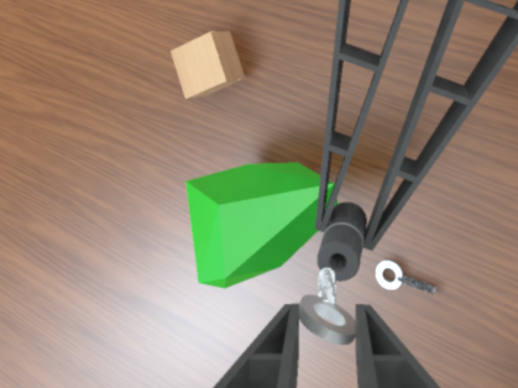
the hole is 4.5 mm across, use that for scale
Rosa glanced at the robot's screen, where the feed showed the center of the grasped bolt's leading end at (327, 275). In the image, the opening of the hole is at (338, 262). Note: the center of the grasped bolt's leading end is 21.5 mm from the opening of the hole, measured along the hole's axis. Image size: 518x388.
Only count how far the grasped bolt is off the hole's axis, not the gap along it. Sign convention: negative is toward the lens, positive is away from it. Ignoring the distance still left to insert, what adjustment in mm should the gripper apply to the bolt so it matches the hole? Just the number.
8

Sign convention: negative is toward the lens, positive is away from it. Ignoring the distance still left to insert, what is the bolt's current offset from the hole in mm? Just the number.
-8

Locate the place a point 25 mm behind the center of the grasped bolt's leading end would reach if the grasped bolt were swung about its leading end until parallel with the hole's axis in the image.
(309, 344)

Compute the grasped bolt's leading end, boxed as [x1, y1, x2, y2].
[318, 267, 335, 284]

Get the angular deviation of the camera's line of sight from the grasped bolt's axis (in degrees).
22°

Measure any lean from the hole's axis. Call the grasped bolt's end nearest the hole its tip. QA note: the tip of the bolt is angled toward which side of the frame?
Left

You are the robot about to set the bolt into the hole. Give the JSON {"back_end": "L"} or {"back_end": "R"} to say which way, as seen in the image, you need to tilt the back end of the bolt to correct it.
{"back_end": "L"}

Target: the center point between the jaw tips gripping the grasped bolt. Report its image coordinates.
(327, 328)

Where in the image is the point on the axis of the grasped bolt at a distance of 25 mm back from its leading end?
(326, 327)

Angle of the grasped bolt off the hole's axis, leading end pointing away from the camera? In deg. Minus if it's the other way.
10

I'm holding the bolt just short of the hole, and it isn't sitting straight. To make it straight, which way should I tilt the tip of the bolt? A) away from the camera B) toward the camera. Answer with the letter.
B

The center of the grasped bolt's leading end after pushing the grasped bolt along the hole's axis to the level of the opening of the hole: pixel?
(338, 232)
